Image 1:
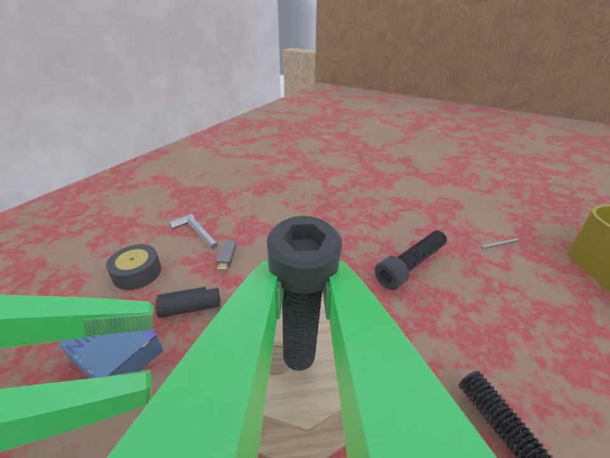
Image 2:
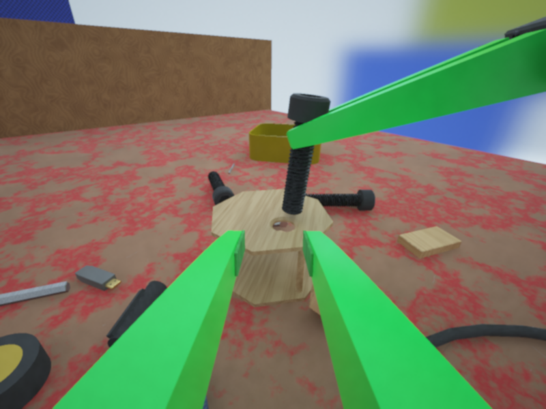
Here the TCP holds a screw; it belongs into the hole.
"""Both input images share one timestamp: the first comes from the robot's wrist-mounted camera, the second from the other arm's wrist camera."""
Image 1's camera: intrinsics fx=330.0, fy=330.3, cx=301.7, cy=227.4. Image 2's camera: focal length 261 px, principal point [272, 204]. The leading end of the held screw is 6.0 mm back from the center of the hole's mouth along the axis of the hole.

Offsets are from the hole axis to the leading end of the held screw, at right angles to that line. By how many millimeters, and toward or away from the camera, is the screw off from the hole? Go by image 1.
3 mm toward the camera.
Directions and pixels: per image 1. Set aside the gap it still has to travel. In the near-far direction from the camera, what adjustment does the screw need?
Move it farther from the camera.
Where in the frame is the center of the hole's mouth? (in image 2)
[283, 224]
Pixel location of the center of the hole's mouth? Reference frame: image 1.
[276, 358]
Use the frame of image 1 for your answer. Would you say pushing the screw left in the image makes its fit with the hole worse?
No
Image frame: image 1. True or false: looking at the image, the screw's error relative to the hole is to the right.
True
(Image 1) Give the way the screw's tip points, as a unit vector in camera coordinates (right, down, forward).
[-0.03, 0.75, 0.66]
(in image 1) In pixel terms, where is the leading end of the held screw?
[299, 355]
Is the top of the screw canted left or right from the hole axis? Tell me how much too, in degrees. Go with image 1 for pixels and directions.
1 deg right
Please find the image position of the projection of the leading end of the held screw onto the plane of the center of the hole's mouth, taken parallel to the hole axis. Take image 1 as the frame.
[299, 362]
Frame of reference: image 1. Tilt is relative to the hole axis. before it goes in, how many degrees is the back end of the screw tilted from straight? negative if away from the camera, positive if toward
+5°
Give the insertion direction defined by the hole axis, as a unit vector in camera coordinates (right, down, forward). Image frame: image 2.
[-0.01, 0.88, 0.47]
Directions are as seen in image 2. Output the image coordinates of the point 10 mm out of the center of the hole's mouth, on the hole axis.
[284, 211]
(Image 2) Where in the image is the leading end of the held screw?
[292, 209]
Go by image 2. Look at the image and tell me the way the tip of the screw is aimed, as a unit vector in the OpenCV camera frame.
[-0.11, 0.88, 0.47]
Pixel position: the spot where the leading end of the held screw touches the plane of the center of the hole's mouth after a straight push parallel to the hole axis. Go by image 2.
[291, 216]
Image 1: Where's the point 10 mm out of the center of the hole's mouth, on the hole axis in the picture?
[275, 346]
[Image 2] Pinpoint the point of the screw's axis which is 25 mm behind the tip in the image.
[297, 178]
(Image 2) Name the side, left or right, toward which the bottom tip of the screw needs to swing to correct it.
right
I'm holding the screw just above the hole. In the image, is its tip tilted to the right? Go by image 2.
No
